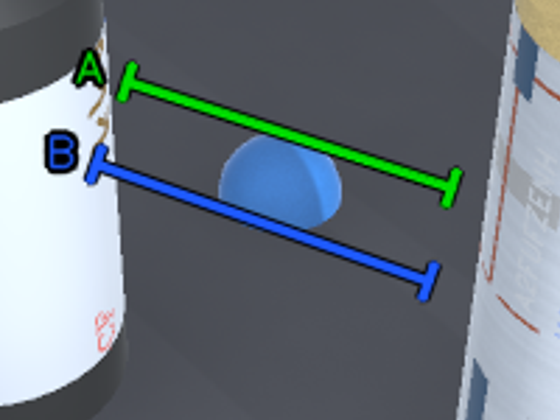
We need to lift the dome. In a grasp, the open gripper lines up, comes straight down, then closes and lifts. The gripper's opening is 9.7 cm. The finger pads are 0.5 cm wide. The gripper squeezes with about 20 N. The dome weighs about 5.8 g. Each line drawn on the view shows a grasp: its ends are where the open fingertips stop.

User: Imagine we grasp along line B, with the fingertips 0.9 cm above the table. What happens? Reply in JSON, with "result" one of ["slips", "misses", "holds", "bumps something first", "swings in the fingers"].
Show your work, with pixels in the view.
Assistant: Open fingertips: [96, 164] and [428, 281]
Way in: clear.
Between the pads: nothing. They close 0.6 cm to the side of it.
Answer: {"result": "misses"}
